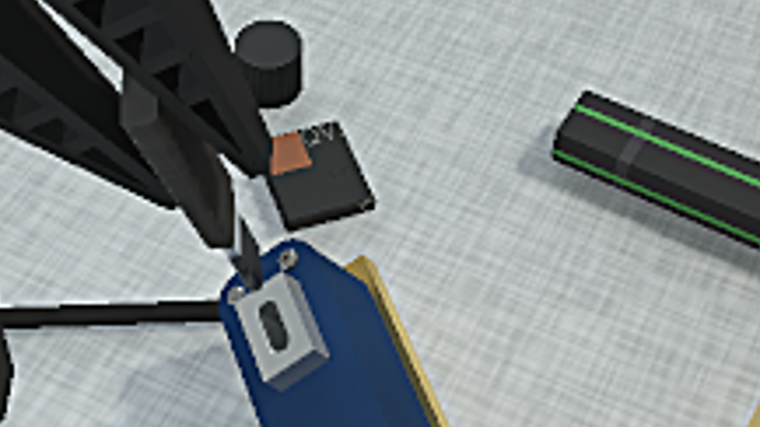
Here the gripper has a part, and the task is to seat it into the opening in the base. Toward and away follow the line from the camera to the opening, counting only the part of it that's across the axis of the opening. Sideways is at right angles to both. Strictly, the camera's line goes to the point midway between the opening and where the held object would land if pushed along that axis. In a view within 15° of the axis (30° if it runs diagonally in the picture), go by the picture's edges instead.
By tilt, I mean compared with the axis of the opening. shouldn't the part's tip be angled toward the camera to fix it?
yes
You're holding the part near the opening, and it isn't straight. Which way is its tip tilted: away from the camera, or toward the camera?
away
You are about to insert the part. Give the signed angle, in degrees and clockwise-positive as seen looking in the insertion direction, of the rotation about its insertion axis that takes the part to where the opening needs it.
-17°
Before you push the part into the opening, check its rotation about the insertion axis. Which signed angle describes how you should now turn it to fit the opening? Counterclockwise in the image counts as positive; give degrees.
+17°
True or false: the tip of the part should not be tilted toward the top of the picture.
False
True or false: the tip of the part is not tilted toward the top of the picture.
True
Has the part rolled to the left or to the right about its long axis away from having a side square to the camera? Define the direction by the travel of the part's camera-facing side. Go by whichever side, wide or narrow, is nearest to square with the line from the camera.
left
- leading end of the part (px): [254, 270]
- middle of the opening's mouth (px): [273, 326]
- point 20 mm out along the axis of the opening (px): [214, 292]
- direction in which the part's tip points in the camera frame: [0.27, 0.50, 0.82]
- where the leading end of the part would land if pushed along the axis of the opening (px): [285, 289]
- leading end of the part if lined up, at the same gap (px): [241, 308]
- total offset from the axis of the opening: 0.0078 m
